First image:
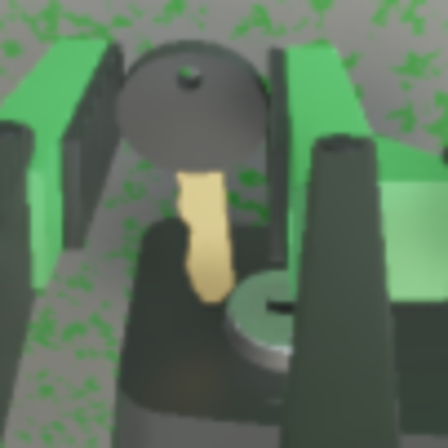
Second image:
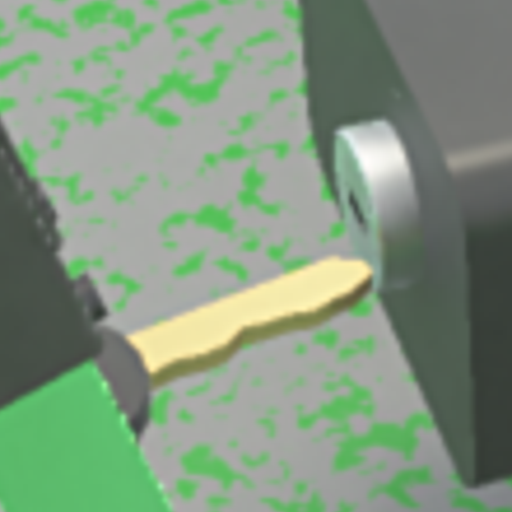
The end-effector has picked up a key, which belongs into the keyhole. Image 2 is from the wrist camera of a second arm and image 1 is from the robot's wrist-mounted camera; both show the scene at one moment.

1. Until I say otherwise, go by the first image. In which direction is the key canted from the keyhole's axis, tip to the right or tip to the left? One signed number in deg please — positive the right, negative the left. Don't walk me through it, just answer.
10
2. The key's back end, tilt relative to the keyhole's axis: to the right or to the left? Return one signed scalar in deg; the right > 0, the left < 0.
-10
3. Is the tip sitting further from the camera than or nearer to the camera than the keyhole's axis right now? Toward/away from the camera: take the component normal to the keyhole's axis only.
Nearer
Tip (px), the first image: (212, 296)
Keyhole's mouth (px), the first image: (286, 308)
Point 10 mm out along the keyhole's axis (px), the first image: (295, 266)
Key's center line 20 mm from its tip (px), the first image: (202, 204)
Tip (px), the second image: (368, 275)
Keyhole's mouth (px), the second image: (357, 211)
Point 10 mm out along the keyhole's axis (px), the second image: (273, 231)
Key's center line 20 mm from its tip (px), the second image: (204, 339)
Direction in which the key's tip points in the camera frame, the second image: [0.88, -0.28, 0.38]
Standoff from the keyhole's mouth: 2.3 mm
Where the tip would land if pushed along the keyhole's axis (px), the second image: (388, 270)
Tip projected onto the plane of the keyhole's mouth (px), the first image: (210, 305)
